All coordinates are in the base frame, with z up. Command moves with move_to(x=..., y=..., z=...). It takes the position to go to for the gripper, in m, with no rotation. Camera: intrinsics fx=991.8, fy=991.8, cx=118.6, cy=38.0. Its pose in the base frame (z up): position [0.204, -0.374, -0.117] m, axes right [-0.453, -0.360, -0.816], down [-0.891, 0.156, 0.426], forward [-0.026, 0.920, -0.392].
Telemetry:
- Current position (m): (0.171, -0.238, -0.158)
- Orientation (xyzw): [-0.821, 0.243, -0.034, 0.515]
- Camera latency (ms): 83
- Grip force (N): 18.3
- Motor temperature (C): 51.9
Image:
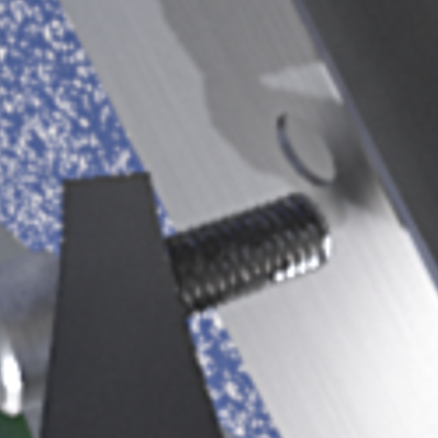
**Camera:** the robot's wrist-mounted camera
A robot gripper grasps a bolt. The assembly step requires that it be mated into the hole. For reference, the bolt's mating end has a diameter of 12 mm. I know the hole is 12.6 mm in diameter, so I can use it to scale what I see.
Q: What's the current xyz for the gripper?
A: (0.171, -0.238, -0.158)
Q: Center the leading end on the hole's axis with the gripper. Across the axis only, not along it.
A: move_to(x=0.182, y=-0.239, z=-0.158)
